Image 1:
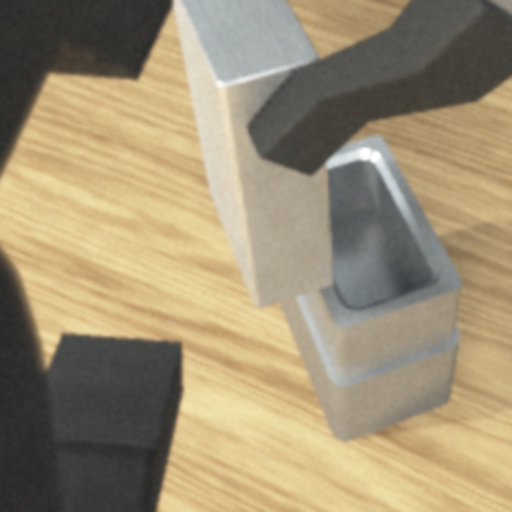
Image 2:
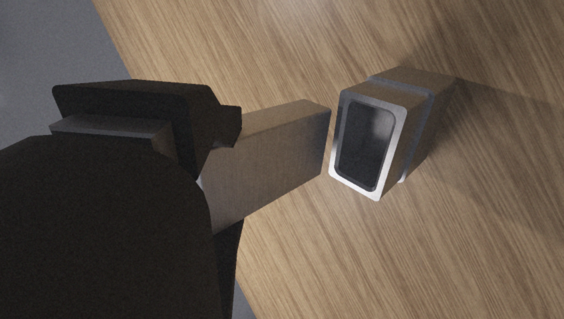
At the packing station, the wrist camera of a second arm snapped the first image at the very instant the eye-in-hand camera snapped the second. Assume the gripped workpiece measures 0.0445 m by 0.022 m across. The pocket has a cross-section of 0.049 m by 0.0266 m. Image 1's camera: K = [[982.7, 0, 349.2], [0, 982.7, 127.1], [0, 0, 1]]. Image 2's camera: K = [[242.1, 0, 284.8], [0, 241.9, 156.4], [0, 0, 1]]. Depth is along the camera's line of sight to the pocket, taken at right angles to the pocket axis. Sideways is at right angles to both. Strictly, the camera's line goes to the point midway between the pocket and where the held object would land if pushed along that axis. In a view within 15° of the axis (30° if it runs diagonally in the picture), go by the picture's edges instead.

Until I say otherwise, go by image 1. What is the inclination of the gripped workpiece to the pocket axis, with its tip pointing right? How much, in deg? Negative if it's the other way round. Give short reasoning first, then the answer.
Tip at (270,235)
50 mm back along its center line: (251,103)
If it were straight, that would be at (256,113)
The difference has a component of 4.9 px left
At about 4.22 px/mm, that's 4.9 / 4.22 = 1.2 mm
Its back end leans asin(1.2 / 50) = 1° that way, so its tip points right
Final answer: 1

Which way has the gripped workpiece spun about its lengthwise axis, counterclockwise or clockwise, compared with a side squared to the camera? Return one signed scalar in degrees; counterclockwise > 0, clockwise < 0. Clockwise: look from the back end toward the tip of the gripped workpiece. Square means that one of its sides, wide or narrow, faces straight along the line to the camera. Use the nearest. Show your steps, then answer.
Across its tip, its midline runs from (233,247) to (306,224)
Square to the camera, that would run from (231,241) to (308,230)
So it's rolled about 12° counterclockwise
Final answer: 12

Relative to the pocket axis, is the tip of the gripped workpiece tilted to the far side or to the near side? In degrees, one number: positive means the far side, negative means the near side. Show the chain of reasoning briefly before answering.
If it were straight, the gripped workpiece would be seen about 35° from end-on
It's seen about 39° from end-on
Its back end leans 39 - 35 = 4° to the far side, so its tip points to the near side
Final answer: -4

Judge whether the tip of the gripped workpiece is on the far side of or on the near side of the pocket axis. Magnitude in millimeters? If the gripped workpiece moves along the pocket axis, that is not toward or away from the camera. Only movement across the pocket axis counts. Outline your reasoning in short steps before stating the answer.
Image 1: tip at (270,235), pocket at (361,224)
Image 2: tip at (312,137), pocket at (360,147)
Let g be the gap along the axis, d the offset away from image 1's camera, and s the offset to the right in image 1
s ≈ -25.8 mm
In image 1 it looks -3.4 mm out along the axis: 0.58 g + 0.81 d + 0.06 s = -3.4
In image 2 it looks 19.9 mm out along the axis: 0.62 g - 0.74 d - 0.25 s = 19.9
Solving: g = 10.2 mm, d = -9.6 mm
Final answer: near side, 9.6 mm
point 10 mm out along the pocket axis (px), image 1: (361,203)
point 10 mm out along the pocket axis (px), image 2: (350,154)
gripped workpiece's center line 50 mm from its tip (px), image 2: (245,165)
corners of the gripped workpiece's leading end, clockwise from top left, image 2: (303,98), (331,109), (320,174), (296,160)
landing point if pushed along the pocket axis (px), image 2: (322,132)
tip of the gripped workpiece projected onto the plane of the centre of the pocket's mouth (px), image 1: (272,256)

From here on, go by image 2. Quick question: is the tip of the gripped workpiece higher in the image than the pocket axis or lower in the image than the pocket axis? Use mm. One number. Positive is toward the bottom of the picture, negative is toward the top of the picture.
-19.4

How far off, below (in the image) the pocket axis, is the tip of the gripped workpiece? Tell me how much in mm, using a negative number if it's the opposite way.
-19.4
